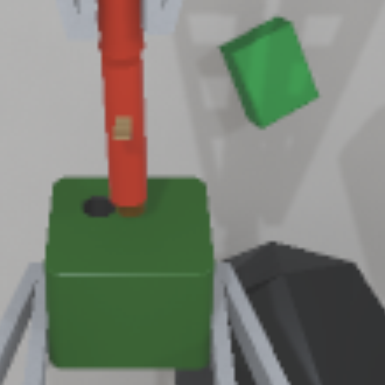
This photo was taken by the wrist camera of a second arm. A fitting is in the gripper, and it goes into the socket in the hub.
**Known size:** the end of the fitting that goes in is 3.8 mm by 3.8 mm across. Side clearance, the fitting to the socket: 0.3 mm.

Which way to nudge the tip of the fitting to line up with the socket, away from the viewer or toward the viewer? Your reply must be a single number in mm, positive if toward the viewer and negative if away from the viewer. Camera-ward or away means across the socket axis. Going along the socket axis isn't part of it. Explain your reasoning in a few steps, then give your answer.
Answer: Leading end at (130, 209), socket at (98, 206)
Gap along the axis ≈ 0.2 mm
Pushed straight in, it lands at (130, 210)
Its miss has a component of 4.2 px toward the viewer
Scale that way ≈ 4.65 px/mm
Offset = 4.2 / 4.65 = 0.9 mm
Final answer: -0.9
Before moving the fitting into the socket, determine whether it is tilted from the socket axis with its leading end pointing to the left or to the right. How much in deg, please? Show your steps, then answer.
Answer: Leading end at (130, 209)
30 mm back along its center line: (119, 13)
If it were straight, that would be at (130, 13)
The difference has a component of 10.9 px to the left
At about 8.1 px/mm, that's 10.9 / 8.1 = 1.3 mm
Its tail end leans asin(1.3 / 30) = 2° that way, so its leading end points to the right
Final answer: Right, 2°
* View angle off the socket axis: 52°
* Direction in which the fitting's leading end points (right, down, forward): [0.04, 0.90, 0.42]
